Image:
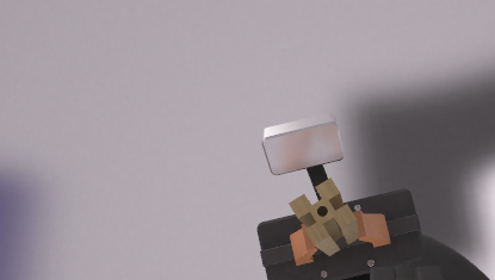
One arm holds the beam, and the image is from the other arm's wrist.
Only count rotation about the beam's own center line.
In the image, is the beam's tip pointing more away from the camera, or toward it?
Toward

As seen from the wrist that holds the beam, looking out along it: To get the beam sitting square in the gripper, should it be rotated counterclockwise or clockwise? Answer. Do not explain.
Counterclockwise
